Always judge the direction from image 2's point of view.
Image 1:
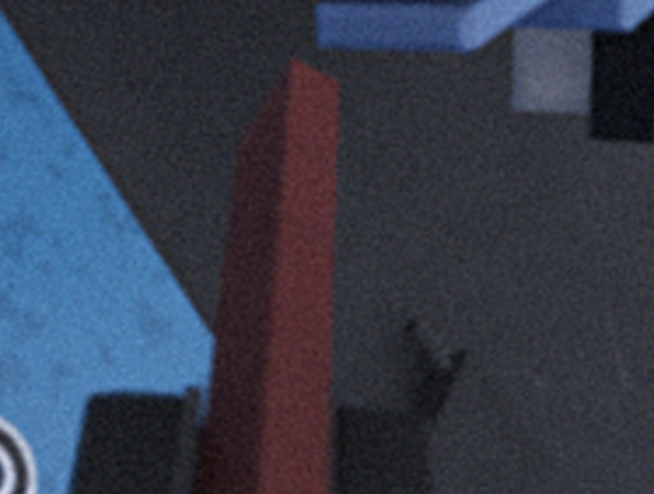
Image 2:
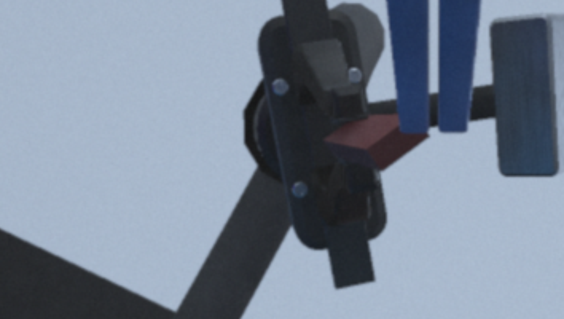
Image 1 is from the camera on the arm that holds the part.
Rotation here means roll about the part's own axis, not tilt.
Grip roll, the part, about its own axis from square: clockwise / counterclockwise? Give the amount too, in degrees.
Counterclockwise, 26 degrees

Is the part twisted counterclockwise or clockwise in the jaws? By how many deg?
Counterclockwise, 26 degrees
